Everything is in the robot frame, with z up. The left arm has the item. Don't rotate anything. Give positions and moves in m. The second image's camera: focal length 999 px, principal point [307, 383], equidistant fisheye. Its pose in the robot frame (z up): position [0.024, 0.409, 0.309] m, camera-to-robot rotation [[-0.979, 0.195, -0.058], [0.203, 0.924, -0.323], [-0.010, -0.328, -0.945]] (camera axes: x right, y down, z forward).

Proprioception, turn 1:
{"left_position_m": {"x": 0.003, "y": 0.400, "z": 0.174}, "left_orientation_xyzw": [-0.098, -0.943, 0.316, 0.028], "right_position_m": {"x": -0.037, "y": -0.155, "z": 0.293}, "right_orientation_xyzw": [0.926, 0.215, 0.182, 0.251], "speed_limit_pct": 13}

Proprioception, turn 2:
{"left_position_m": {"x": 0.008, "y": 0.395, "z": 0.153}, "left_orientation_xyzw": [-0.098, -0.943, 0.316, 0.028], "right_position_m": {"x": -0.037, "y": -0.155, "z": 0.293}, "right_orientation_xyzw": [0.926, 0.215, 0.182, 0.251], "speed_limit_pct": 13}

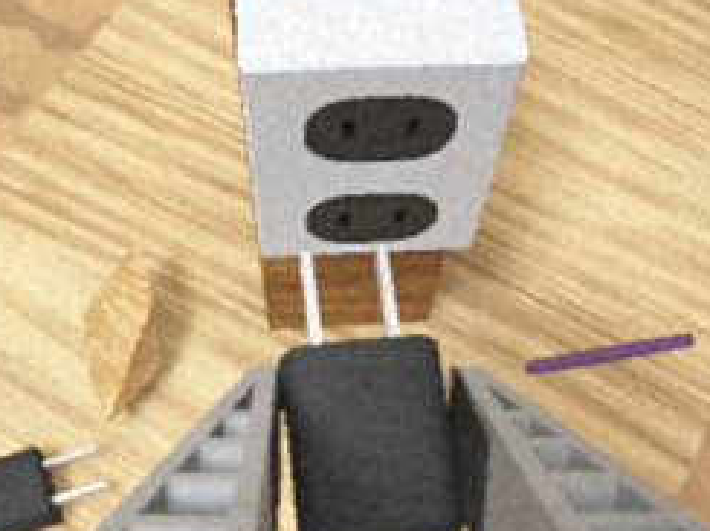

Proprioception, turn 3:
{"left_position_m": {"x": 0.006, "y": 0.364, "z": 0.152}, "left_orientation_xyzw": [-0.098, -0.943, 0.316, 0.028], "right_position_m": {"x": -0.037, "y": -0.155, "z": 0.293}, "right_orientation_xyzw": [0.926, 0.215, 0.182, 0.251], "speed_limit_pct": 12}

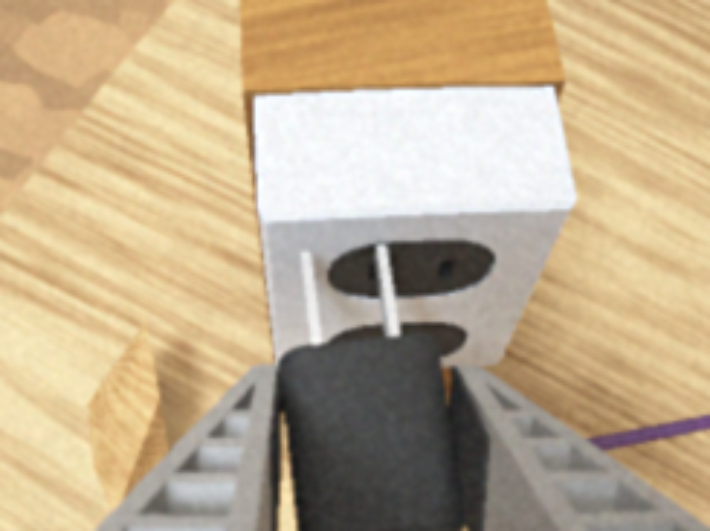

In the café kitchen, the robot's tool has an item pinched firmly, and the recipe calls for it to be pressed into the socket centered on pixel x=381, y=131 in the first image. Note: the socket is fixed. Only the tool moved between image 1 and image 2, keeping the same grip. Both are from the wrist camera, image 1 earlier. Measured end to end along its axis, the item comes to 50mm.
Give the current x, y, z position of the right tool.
{"x": -0.037, "y": -0.155, "z": 0.293}
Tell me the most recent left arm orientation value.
[-0.098, -0.943, 0.316, 0.028]
